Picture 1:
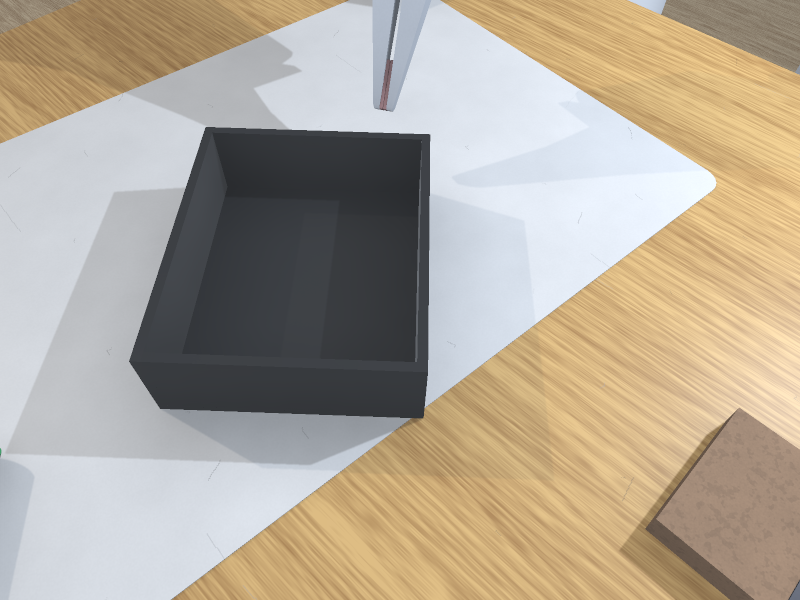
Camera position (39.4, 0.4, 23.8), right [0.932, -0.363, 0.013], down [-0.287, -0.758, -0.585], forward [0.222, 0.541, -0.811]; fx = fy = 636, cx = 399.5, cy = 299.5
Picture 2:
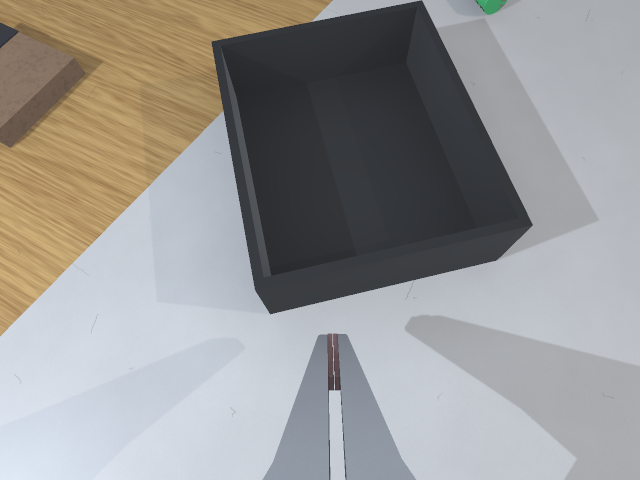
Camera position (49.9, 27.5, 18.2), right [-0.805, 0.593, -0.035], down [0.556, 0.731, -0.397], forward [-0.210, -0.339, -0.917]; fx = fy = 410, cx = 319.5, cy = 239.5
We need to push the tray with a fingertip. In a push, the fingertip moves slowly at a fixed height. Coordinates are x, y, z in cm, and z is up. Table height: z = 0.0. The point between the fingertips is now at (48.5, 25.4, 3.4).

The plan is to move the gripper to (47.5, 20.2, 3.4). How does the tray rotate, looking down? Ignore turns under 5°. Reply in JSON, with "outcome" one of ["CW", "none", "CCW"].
{"outcome": "CW"}

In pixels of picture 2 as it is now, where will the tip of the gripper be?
(274, 220)

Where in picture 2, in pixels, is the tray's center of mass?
(350, 155)

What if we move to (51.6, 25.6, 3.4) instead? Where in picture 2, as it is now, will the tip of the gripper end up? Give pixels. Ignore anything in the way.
(262, 400)

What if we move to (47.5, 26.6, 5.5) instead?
(382, 340)
